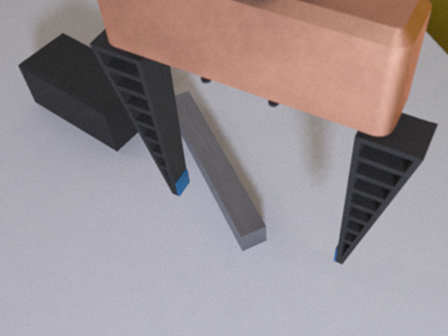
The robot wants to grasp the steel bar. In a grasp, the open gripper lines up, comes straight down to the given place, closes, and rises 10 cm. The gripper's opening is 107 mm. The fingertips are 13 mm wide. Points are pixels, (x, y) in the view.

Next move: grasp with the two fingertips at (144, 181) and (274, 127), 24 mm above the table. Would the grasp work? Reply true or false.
false
